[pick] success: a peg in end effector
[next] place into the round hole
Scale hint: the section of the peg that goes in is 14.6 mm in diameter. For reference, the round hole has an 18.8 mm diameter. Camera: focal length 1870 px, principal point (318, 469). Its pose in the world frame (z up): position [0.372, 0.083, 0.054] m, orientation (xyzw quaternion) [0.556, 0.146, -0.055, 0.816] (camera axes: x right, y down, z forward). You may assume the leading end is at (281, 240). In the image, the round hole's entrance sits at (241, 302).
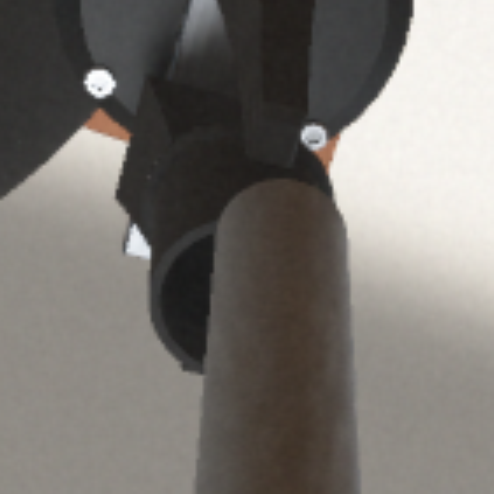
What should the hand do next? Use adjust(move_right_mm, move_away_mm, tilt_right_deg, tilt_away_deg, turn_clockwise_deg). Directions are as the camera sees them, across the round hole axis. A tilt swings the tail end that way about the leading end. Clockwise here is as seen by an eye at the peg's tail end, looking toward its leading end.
adjust(-4.9, 9.5, 2, 1, 0)
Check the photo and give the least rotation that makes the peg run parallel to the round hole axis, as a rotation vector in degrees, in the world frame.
[0, 0, -2]
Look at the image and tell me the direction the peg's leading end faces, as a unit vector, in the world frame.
[0.00, -0.98, -0.19]
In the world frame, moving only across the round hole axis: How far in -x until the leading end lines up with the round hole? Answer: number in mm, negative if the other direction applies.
1.4
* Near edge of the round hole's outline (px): (237, 228)
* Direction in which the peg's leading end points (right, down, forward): [-0.01, -0.53, 0.85]
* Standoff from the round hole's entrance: 3.7 mm
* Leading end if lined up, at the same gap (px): (242, 317)
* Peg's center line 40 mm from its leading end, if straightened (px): (295, 433)
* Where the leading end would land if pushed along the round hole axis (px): (280, 225)
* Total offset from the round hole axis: 10.7 mm
